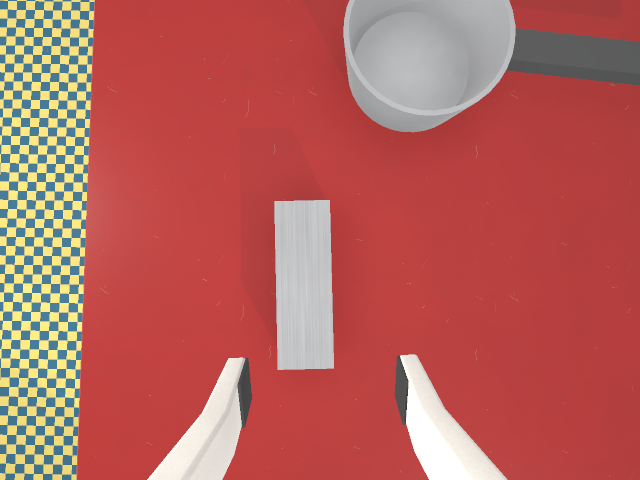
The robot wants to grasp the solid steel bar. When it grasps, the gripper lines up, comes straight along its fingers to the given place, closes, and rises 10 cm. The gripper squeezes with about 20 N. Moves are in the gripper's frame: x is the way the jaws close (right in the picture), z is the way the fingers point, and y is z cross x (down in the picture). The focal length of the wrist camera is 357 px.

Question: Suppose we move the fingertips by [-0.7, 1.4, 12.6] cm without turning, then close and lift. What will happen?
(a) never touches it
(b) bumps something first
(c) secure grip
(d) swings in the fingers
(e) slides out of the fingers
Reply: c

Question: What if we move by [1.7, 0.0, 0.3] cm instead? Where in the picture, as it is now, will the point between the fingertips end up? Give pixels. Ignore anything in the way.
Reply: [363, 371]

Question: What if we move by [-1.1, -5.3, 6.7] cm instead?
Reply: [299, 216]

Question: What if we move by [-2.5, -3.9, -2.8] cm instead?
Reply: [242, 335]

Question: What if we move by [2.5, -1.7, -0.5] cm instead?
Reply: [386, 347]
